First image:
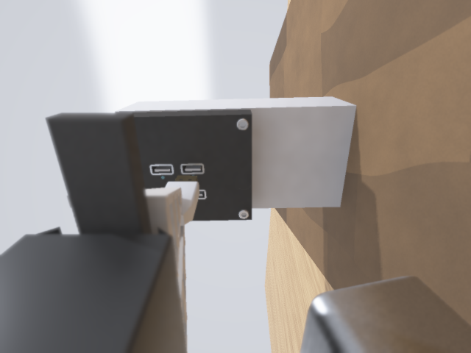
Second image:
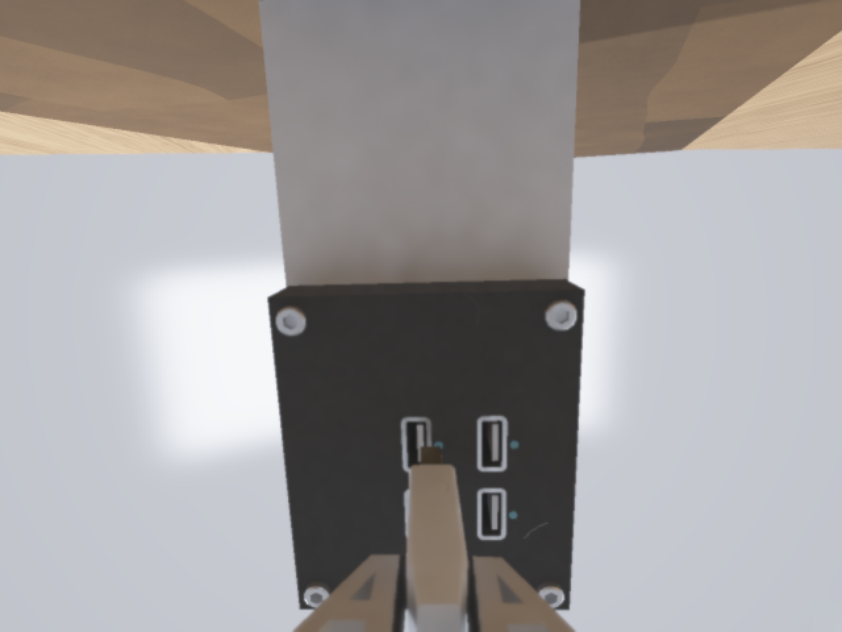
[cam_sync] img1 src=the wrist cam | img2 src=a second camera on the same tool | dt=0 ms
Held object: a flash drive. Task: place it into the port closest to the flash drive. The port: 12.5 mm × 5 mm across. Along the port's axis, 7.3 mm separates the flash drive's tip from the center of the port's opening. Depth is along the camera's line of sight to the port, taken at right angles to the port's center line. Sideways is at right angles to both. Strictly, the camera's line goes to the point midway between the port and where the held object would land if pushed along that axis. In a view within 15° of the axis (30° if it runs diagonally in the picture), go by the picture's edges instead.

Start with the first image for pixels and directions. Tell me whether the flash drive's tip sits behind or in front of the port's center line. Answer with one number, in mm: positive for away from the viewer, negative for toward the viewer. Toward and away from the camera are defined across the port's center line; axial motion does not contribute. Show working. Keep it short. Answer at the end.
The first image: tip at [187, 178], port at [192, 168]
The second image: tip at [430, 469], port at [416, 445]
Let g be the gap along the axis, d the offset away from the first image's camera, and s the offset to the right in the first image
s ≈ -0.5 mm
In the first image it looks 6.6 mm out along the axis: 0.41 g + 0.91 d = 6.6
In the second image it looks 3.6 mm across the axis (right is positive): 0.95 d + 0.33 s = 3.6
Solving: g = 7.3 mm, d = 4.0 mm
Answer: +4.0
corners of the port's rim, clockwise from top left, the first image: [182, 165], [202, 165], [202, 172], [182, 172]
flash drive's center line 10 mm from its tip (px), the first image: [184, 186]
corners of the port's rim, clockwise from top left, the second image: [405, 421], [426, 421], [427, 468], [407, 468]
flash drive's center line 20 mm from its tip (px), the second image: [433, 528]
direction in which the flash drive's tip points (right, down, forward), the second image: [-0.01, -0.23, 0.97]
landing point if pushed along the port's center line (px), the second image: [430, 453]
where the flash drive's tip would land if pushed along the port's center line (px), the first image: [189, 173]
